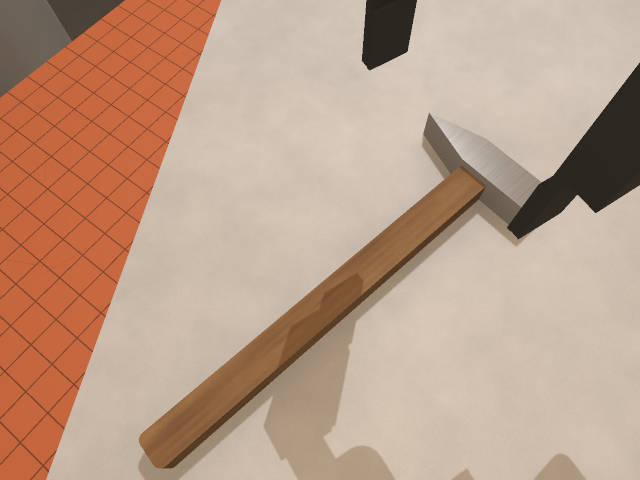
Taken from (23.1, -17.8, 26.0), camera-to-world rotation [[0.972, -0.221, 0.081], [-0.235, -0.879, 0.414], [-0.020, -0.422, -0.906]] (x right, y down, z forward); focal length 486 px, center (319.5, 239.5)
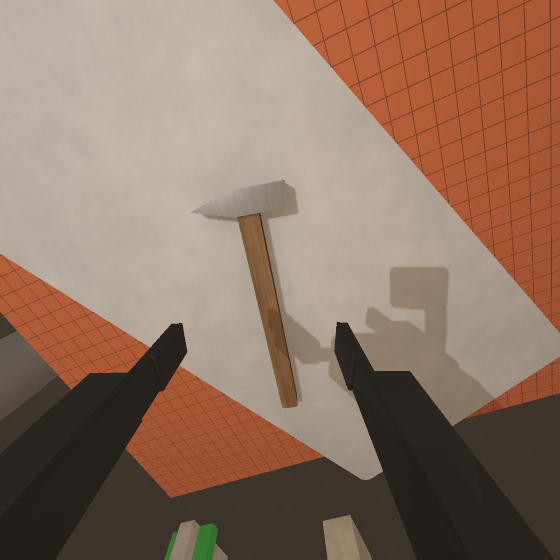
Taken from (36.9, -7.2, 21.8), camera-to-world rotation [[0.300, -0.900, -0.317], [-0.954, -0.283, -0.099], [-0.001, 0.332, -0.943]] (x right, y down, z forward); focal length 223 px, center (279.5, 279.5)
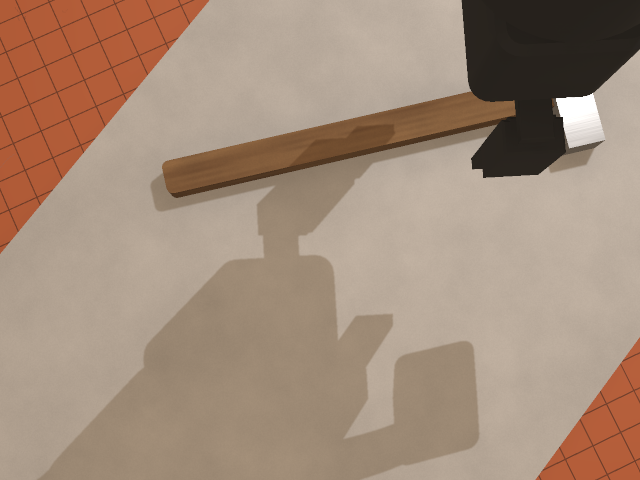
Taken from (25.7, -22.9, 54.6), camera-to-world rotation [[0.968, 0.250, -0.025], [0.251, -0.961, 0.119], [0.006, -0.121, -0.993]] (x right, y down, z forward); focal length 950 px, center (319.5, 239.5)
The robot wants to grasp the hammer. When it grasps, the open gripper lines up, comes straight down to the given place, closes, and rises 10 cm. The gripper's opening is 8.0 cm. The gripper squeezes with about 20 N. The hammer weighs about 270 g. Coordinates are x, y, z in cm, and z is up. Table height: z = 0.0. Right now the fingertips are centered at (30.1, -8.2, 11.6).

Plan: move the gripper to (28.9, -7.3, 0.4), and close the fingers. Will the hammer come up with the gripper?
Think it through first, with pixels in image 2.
Open fingertips: (218, 281) and (297, 281)
Their height above the table: 0.4 cm
Way in: clear.
The fingers overlap it by 1.2 cm from their tips.
Width at the pads: 2.0 cm
Once gripped, the pads press on it head-on.
Weight: about 270 g
Center of mass: (253, 223), 5.9 cm horizontally from the middle of where it's gripped
The pads can hold that.
Answer: Yes.
